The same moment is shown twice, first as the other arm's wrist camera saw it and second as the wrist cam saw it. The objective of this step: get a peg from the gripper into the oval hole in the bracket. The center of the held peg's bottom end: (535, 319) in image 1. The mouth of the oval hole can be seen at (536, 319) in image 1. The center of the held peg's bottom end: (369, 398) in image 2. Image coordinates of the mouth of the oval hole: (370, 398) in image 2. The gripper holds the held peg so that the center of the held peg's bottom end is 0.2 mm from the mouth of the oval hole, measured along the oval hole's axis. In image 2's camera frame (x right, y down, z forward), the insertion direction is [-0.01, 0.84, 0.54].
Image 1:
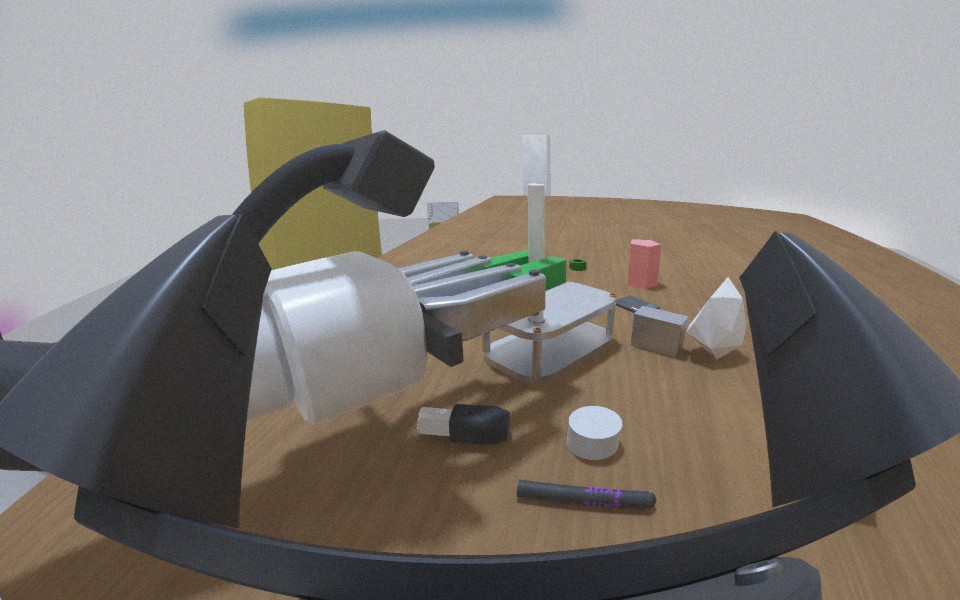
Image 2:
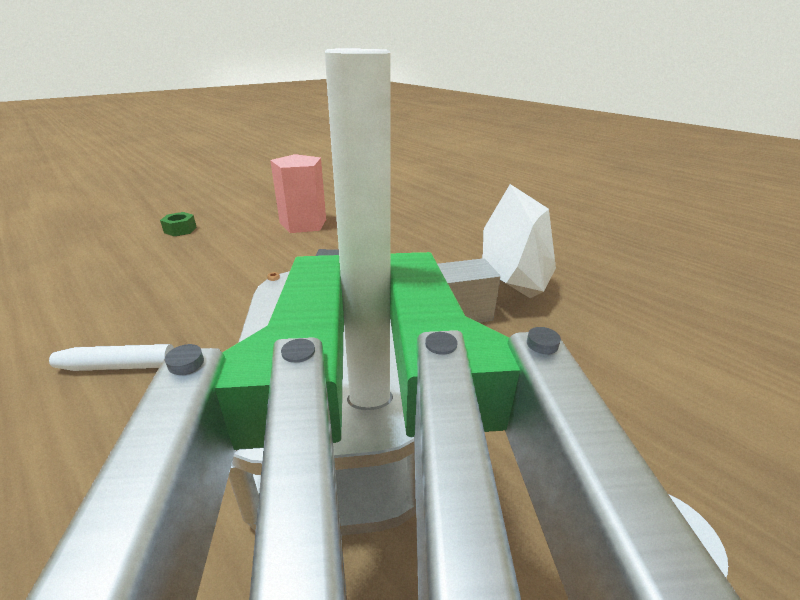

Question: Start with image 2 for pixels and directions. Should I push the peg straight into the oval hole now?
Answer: Yes. It's lined up and straight, so push it straight in.
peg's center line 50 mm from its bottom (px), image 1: (536, 229)
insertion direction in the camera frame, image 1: [0.04, 0.94, 0.35]
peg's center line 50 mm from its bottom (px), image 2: (362, 198)
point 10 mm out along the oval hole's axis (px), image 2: (369, 367)
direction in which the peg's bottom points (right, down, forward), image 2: [-0.01, 0.84, 0.54]
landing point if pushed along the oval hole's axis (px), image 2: (369, 398)
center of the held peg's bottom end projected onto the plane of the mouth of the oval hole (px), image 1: (535, 319)
